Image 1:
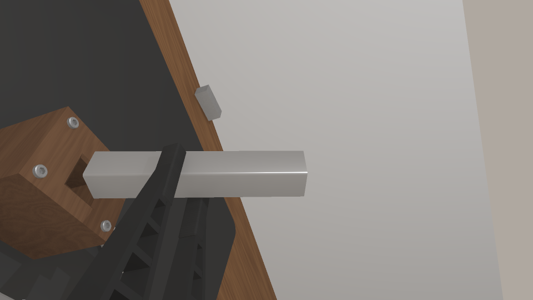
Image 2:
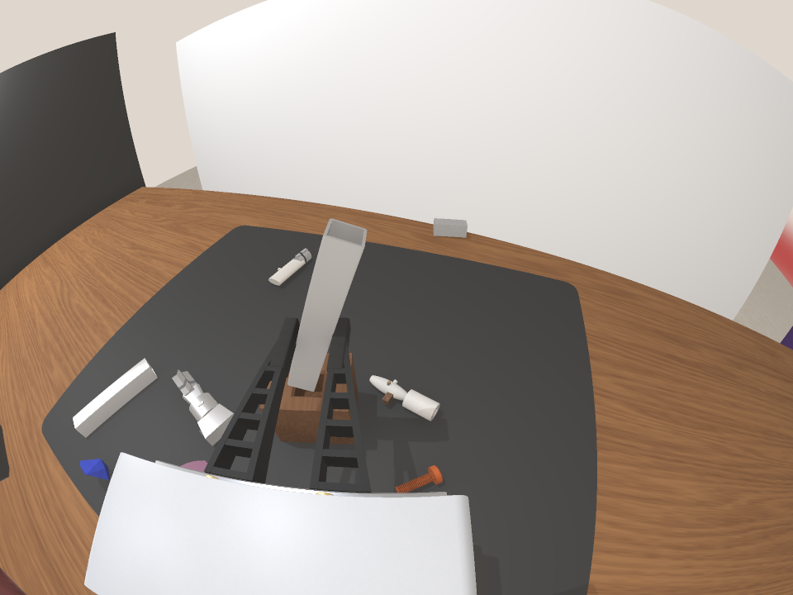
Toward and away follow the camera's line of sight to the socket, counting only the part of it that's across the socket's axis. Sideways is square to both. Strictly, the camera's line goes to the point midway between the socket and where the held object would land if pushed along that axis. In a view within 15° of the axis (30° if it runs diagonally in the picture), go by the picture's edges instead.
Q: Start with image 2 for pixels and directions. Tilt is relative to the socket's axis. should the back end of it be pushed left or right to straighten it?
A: left
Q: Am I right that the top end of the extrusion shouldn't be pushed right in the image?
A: Yes
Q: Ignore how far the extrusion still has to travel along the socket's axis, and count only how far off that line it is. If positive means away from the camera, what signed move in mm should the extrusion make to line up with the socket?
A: -1.2 mm
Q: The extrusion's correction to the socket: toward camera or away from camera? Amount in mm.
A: Toward camera, 1.2 mm.
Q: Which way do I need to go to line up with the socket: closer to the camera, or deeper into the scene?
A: Closer to the camera.
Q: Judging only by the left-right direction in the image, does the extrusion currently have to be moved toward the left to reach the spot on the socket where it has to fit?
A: No
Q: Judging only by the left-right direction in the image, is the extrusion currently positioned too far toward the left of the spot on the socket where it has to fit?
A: Yes
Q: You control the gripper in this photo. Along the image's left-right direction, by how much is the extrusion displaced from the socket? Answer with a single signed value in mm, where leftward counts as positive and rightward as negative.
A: +1.9 mm
